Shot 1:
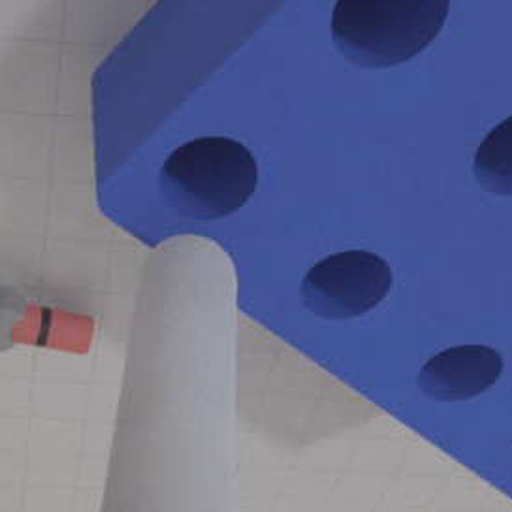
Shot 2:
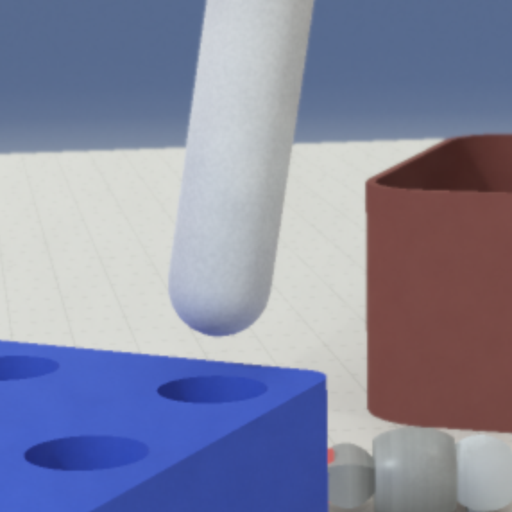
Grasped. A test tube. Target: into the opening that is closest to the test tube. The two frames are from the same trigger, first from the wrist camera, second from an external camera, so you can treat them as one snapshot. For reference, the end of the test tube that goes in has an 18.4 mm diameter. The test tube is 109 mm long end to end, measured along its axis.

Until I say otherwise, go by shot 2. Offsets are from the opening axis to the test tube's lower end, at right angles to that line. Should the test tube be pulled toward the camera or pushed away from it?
pulled
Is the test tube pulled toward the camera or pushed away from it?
pushed
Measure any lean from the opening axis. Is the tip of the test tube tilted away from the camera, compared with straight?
No
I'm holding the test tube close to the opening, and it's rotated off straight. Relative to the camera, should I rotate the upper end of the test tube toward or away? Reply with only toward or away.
toward
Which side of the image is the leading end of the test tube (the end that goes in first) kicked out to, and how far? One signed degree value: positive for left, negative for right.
9°
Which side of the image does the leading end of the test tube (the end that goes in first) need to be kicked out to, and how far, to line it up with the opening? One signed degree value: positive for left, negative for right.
-9°
